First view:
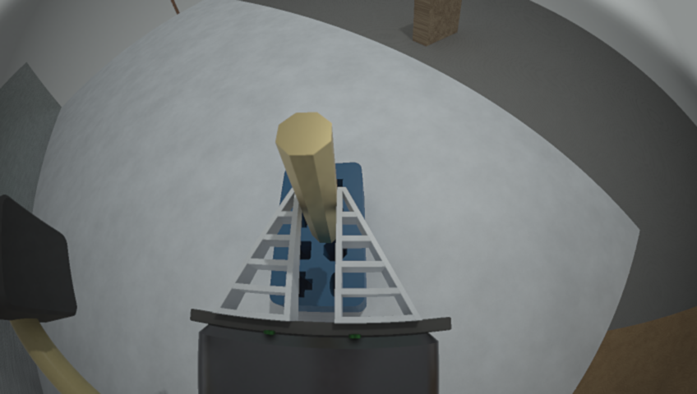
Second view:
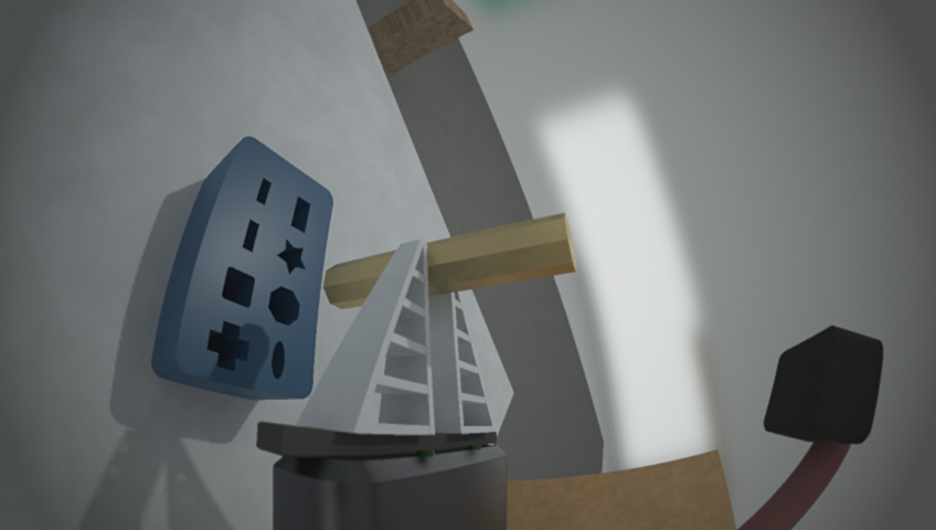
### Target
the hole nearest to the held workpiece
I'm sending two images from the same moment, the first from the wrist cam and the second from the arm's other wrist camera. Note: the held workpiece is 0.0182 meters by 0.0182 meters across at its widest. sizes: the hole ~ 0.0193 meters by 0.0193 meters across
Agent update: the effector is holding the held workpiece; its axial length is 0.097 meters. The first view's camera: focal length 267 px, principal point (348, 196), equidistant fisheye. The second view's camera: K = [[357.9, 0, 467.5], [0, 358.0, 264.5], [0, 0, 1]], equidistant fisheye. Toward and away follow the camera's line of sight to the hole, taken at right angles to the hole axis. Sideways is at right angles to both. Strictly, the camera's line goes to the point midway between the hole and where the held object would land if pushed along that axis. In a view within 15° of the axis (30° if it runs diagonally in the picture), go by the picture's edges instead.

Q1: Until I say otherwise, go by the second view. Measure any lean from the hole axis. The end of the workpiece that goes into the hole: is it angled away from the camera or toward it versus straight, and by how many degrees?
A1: Toward the camera, 2°
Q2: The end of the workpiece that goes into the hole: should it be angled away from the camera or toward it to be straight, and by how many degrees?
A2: Away from the camera, 2°
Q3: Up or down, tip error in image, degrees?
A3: Up 7°
